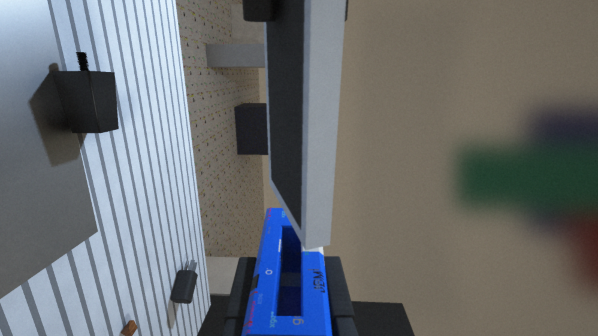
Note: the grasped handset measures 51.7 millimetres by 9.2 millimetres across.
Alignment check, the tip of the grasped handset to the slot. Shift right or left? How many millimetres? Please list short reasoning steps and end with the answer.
Tip at (294, 209), slot at (289, 262)
Gap along the axis ≈ 22.1 mm
Pushed straight in, it lands at (294, 251)
Its miss has a component of 4.4 px right
Scale that way ≈ 2.26 px/mm
Offset = 4.4 / 2.26 = 1.9 mm
Answer: left, 1.9 mm
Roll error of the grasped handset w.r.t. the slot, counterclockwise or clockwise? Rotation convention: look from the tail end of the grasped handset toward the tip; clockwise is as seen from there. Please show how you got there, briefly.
Across its tip, its midline runs from (284, 211) to (304, 207)
Matched to the slot, that would run from (283, 209) to (305, 209)
So it's rolled about 19° counterclockwise
Answer: counterclockwise
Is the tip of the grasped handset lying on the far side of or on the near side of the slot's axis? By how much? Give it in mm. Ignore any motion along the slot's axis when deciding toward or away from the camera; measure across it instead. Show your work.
Tip at (294, 209), slot at (289, 262)
Gap along the axis ≈ 22.1 mm
Pushed straight in, it lands at (294, 251)
Its miss has a component of 10.9 px to the far side
Scale that way ≈ 1.55 px/mm
Offset = 10.9 / 1.55 = 7.0 mm
Answer: far side, 7.0 mm
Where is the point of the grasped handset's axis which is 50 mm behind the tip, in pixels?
(294, 88)
